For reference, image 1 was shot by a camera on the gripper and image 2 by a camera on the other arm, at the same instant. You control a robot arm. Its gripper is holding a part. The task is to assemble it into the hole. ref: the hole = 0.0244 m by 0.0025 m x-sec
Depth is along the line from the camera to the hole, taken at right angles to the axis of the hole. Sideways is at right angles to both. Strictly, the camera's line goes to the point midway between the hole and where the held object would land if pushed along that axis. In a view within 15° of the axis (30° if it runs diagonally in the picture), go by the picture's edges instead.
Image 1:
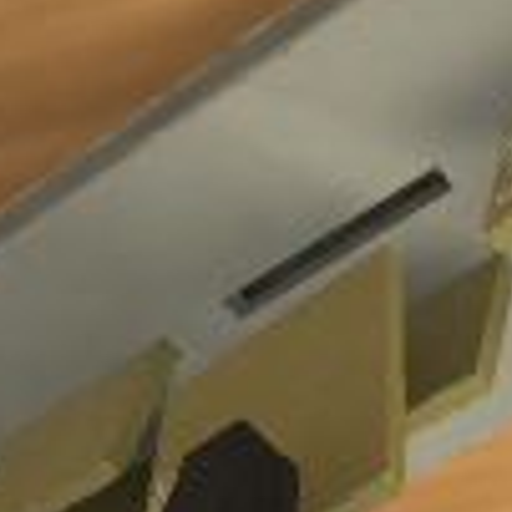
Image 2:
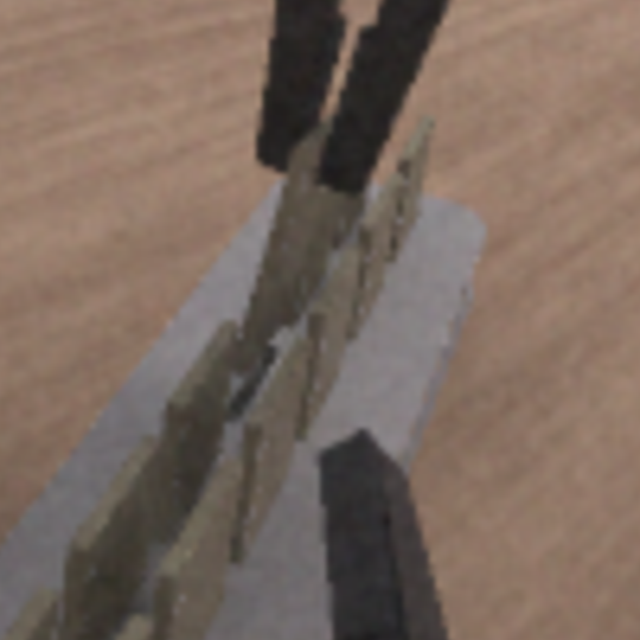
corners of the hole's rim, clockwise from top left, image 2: (266, 344), (282, 348), (237, 424), (219, 420)
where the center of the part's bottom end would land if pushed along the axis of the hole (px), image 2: (250, 398)
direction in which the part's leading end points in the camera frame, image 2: [-0.26, 0.93, 0.25]
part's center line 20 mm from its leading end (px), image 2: (297, 213)
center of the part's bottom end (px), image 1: (282, 326)
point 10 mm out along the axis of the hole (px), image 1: (312, 304)
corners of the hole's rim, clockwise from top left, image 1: (222, 300), (437, 165), (454, 188), (239, 320)
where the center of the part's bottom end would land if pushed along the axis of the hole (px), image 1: (302, 277)
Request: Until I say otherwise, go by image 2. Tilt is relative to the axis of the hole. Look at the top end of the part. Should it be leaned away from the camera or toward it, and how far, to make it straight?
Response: Toward the camera, 5.9 degrees
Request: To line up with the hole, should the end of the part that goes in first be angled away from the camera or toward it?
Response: away
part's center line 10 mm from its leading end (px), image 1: (276, 392)
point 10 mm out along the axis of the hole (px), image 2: (262, 321)
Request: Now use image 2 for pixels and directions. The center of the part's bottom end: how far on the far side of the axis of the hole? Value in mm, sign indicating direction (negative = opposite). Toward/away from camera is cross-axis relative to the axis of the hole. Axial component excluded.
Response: -4.6
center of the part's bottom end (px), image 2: (258, 347)
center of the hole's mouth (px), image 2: (252, 382)
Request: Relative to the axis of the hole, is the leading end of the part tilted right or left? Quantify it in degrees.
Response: 7.0° left
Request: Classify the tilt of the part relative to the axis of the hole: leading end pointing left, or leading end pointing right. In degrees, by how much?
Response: 7.0° left
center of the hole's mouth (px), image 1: (334, 246)
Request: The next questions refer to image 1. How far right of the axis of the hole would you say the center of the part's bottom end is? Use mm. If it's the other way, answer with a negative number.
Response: -1.6
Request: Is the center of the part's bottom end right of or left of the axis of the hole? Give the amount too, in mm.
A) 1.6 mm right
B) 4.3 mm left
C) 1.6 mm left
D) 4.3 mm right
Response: C
